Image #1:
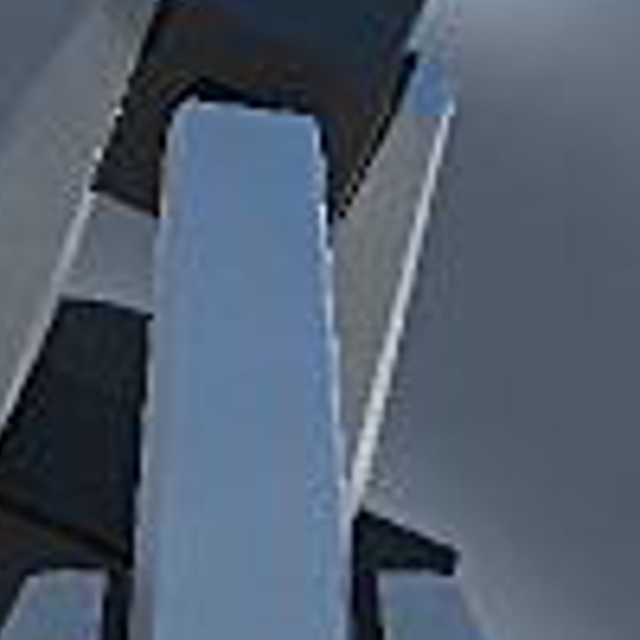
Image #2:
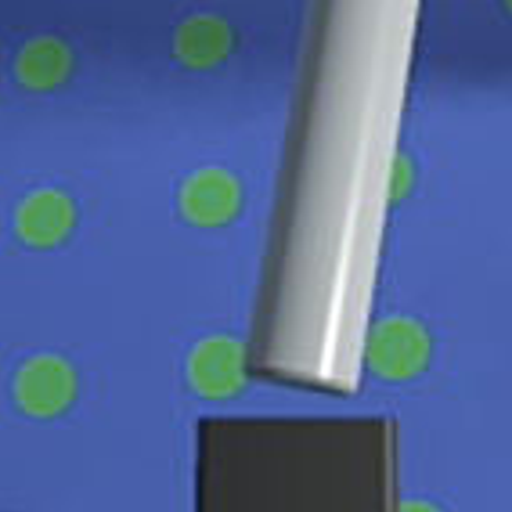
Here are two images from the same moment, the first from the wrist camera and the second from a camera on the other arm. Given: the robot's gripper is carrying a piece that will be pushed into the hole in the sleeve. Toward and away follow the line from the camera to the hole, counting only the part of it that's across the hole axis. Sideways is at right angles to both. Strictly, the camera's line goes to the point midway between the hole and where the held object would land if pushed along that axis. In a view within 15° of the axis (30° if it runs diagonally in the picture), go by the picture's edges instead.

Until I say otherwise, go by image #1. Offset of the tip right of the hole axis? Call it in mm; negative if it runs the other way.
0
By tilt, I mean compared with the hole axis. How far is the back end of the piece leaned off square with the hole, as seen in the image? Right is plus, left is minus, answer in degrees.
9°
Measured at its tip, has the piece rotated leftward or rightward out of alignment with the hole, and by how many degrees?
Leftward, 9°
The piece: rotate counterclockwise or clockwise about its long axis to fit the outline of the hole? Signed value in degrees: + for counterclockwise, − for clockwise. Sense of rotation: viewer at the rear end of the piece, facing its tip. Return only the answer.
-14
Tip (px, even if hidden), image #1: (243, 144)
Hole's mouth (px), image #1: (243, 141)
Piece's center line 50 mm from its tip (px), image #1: (242, 415)
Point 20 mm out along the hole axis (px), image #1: (211, 220)
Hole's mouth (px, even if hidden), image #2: (296, 425)
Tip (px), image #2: (297, 385)
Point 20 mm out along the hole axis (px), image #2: (297, 275)
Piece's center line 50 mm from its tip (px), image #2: (356, 41)
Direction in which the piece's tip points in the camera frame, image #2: [-0.16, 0.95, -0.25]
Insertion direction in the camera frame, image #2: [0.00, 0.97, -0.25]
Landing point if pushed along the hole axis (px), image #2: (297, 426)
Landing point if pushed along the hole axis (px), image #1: (251, 124)
